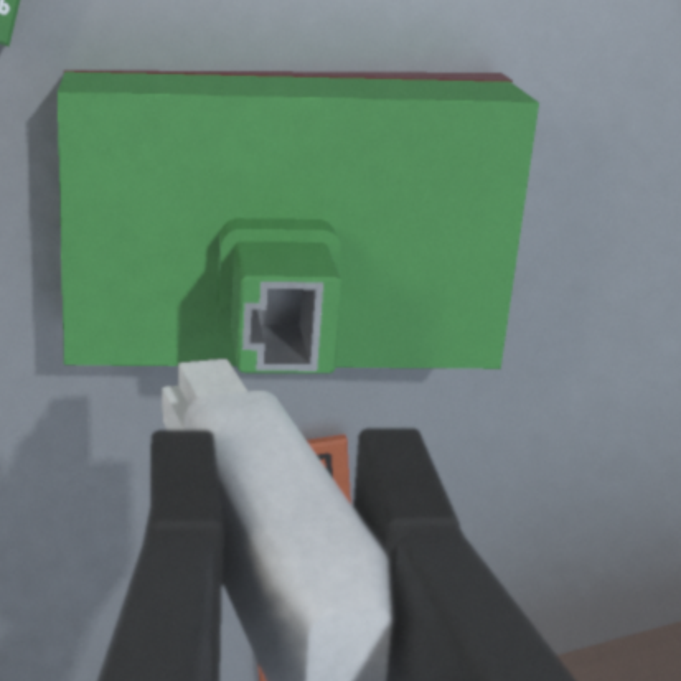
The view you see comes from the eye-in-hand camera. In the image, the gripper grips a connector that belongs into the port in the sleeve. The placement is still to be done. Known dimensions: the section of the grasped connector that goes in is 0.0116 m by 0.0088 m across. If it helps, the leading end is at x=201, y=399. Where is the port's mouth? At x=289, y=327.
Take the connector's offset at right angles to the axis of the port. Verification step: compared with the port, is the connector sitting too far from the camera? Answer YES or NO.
YES
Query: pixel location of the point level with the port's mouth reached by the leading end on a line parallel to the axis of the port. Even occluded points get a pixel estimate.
x=198, y=354
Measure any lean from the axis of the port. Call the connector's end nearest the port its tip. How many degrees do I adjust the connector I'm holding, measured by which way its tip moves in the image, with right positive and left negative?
12°
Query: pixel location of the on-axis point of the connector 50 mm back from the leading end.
x=323, y=615
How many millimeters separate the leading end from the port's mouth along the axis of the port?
15.0 mm
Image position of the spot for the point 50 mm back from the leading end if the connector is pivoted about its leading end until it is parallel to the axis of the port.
x=220, y=629
